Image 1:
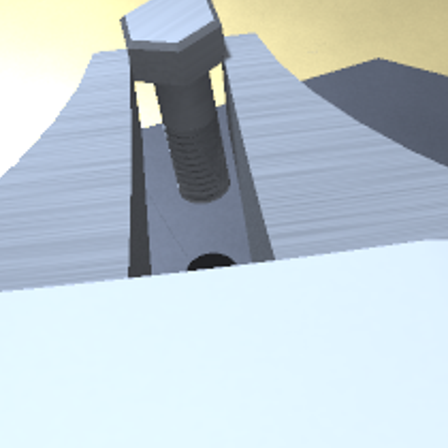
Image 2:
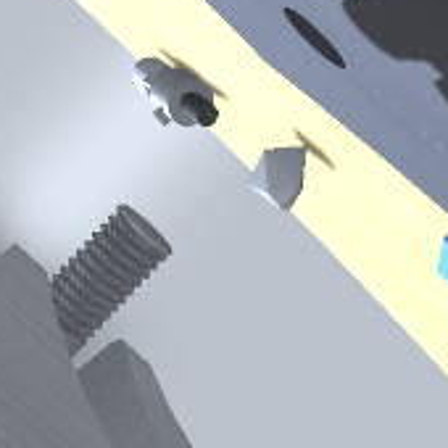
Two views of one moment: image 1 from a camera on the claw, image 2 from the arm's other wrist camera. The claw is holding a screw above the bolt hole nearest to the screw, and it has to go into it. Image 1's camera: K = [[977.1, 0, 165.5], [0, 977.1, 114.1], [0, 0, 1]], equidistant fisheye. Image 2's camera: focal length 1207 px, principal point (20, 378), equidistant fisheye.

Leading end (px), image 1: (204, 186)
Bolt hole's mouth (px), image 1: (212, 274)
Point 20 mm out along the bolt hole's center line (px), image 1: (204, 200)
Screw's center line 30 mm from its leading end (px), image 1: (168, 18)
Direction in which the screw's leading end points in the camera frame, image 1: [0.18, 0.77, 0.61]
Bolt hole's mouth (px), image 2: (314, 37)
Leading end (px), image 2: (147, 227)
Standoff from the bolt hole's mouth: 28.1 mm
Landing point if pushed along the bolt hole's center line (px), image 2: (329, 43)
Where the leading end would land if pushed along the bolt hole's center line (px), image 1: (215, 294)

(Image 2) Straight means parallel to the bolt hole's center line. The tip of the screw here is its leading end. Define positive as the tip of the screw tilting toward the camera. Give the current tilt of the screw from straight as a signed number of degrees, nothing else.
8

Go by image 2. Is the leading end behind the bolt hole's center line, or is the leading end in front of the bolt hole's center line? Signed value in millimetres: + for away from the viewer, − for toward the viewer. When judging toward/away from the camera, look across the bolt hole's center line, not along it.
-4.0

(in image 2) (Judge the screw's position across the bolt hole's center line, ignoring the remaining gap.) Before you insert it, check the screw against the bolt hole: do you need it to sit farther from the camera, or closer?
Farther
